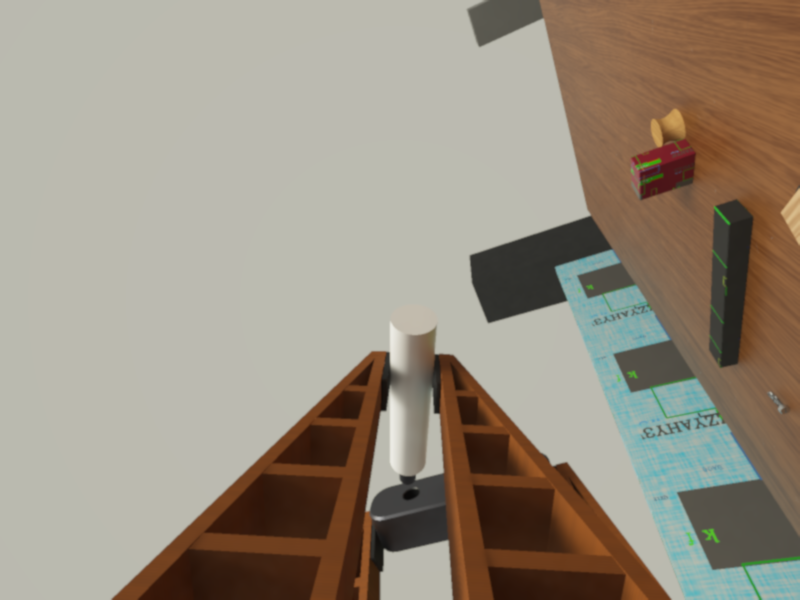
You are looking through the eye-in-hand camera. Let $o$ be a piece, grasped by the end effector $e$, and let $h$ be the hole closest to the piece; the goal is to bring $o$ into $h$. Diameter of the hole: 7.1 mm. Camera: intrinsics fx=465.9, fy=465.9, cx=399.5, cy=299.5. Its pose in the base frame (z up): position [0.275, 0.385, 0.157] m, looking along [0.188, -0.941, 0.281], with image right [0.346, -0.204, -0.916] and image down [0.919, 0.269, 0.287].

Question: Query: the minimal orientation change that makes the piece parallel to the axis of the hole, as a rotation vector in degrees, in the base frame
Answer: [0, 24, 22]
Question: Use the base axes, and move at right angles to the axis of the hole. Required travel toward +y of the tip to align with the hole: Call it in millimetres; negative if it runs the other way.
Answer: -5
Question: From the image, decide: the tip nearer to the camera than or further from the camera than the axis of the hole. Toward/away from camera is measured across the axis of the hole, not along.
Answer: nearer
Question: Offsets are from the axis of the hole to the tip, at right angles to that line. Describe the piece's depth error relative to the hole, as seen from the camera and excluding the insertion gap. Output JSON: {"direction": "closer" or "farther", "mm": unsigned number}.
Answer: {"direction": "closer", "mm": 6}
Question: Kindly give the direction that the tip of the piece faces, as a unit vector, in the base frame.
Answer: [0.84, -0.36, 0.41]
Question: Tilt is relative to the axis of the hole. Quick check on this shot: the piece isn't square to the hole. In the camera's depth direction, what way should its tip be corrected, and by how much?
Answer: Toward the camera, 30°
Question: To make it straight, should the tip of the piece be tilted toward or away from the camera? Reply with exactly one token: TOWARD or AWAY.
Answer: TOWARD
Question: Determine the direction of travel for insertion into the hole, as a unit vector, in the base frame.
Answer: [1.00, 0.00, 0.01]
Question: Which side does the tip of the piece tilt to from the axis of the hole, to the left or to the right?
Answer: left
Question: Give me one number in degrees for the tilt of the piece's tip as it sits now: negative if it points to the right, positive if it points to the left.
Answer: +13°
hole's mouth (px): (411, 493)
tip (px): (407, 477)
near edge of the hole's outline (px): (413, 498)
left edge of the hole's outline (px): (403, 497)
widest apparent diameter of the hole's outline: 17 px
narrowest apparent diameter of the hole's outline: 10 px
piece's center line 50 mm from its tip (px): (410, 391)
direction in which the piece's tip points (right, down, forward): [-0.01, 0.79, 0.61]
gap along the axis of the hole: 11 mm
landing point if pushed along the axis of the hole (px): (416, 500)
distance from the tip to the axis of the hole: 6 mm
